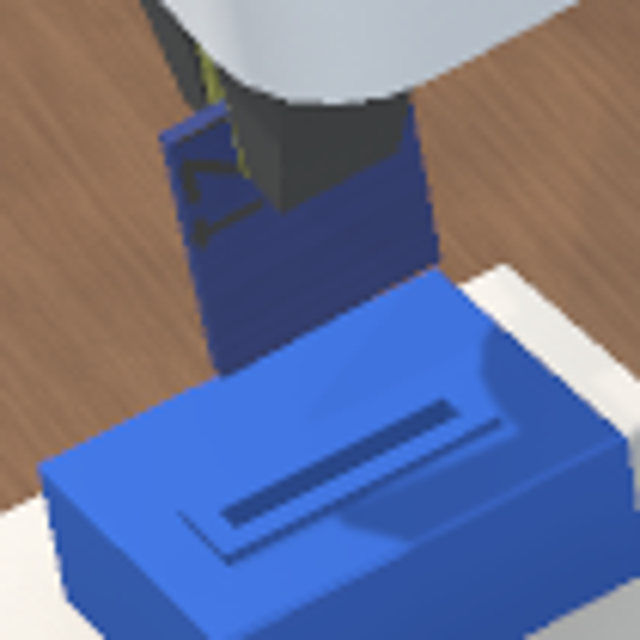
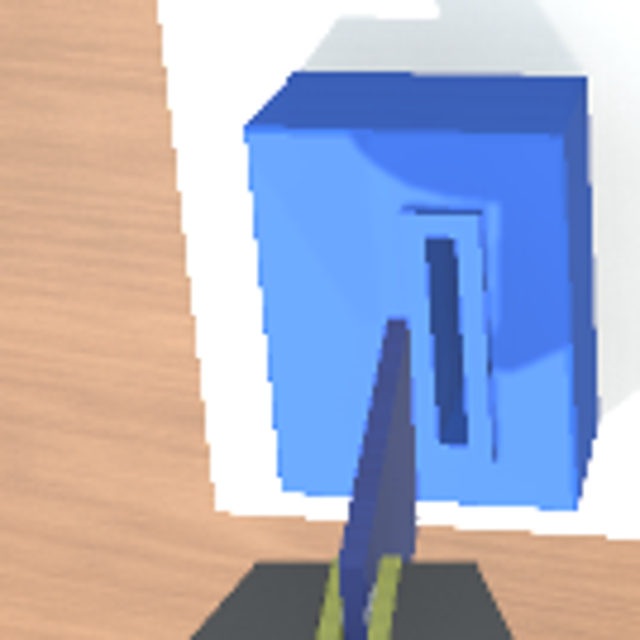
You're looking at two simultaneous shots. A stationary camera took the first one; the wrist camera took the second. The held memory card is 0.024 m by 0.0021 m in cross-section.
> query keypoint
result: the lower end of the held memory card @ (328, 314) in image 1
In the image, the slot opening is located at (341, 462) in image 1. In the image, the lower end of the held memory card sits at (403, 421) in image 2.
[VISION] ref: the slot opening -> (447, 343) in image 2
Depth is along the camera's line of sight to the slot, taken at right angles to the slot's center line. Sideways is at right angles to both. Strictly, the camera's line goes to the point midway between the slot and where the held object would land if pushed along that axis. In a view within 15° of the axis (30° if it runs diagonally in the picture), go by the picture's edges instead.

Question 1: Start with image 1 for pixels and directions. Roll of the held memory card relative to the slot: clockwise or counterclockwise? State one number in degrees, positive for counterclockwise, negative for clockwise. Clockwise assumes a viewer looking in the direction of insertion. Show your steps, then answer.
Across its leading end, its midline runs from (217, 374) to (436, 255)
Matched to the slot, that would run from (220, 377) to (434, 253)
So it's rolled about 2° clockwise
Answer: -2
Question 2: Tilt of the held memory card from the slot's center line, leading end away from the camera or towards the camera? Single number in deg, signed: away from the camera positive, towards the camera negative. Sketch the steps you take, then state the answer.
If it were straight, the held memory card would be seen about 52° from end-on
It's seen about 43° from end-on
Its back end leans 52 - 43 = 9° towards the camera, so its leading end points away from the camera
Answer: +9
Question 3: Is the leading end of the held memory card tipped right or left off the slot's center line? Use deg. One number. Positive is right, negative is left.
+1
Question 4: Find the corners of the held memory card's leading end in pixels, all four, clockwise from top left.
(212, 368), (431, 249), (442, 262), (223, 381)
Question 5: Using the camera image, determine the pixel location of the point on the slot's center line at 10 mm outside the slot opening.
(327, 380)
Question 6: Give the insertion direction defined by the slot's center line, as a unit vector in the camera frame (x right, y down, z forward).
[0.06, 0.82, 0.57]
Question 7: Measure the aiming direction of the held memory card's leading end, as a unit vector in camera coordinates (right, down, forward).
[0.05, 0.71, 0.70]
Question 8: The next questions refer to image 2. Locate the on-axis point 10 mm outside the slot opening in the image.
(424, 394)
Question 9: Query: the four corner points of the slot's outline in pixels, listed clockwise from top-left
(424, 236), (456, 237), (468, 446), (438, 444)
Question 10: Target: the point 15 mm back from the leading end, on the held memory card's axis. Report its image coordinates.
(385, 530)
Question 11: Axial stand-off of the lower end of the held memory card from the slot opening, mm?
17.0 mm
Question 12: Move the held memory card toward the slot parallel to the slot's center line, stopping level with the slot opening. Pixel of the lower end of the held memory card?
(443, 332)
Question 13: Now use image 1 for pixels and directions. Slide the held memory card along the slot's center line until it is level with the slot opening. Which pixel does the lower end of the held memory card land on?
(351, 454)
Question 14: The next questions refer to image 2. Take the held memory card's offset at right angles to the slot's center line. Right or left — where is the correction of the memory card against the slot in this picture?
Right
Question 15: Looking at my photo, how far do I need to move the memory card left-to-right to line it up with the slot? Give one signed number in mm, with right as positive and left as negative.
+0.8 mm
